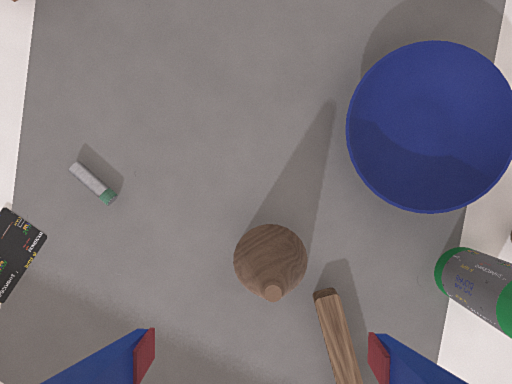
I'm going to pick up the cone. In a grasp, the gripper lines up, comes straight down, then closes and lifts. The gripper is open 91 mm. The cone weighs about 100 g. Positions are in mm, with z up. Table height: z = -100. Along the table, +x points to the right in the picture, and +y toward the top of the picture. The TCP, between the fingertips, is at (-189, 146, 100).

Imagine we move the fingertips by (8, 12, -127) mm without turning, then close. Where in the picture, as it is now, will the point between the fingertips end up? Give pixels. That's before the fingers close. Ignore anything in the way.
(271, 251)

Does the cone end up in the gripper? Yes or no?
No

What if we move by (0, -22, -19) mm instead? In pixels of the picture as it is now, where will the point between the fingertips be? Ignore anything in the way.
(261, 369)

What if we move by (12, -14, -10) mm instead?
(287, 364)

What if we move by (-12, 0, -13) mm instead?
(234, 330)

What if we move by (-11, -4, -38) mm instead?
(241, 316)
